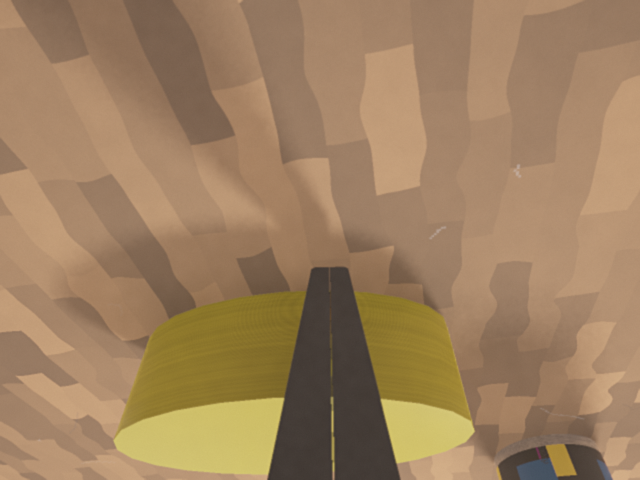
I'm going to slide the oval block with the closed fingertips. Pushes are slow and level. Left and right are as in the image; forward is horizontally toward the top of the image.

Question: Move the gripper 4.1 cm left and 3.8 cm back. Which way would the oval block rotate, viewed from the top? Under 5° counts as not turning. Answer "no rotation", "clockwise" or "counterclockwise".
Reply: counterclockwise
